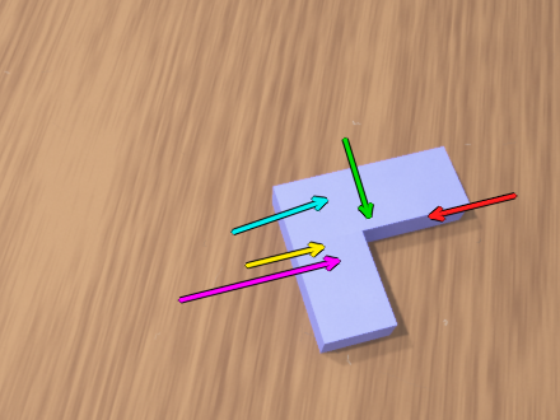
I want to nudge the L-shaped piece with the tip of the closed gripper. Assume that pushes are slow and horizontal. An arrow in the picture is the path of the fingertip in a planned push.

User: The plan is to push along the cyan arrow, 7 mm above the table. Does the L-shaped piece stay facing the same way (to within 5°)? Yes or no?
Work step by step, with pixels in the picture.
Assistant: The push goes from (233, 231) to (325, 200).
In the picture, it goes mostly right.
The center of mass is at (359, 233).
The push's line passes above the center of mass.
Pushing right, above the center of mass, turns it clockwise.
Answer: No
